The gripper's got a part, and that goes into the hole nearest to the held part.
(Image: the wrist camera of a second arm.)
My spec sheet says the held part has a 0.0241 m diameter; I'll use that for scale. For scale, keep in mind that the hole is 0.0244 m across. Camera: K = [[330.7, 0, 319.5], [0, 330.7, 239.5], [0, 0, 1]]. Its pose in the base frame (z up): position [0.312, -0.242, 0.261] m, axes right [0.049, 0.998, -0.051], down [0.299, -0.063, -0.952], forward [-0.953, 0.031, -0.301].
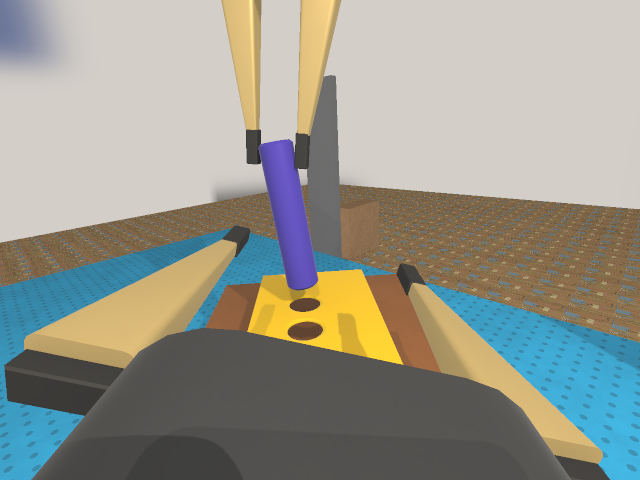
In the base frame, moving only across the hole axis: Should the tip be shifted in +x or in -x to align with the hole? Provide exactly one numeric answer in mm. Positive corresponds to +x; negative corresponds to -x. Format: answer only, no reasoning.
0
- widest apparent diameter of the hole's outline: 31 px
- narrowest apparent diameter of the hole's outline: 15 px
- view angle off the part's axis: 68°
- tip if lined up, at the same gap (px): (303, 284)
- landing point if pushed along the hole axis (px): (304, 302)
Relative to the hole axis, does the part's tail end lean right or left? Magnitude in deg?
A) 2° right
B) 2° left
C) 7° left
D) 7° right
C
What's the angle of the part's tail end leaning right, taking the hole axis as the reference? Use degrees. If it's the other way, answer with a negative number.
-7
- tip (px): (303, 284)
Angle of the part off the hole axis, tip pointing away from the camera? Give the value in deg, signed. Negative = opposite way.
-3
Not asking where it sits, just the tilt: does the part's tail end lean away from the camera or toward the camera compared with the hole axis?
away
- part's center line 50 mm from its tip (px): (291, 222)
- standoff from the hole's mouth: 16 mm
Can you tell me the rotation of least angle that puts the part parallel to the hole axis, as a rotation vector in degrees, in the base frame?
[-7, 3, 0]
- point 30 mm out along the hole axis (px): (302, 267)
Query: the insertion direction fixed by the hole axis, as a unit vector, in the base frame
[0.00, 0.00, -1.00]
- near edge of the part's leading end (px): (303, 289)
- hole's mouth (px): (304, 302)
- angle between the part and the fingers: 14°
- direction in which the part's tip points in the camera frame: [0.17, 0.95, 0.26]
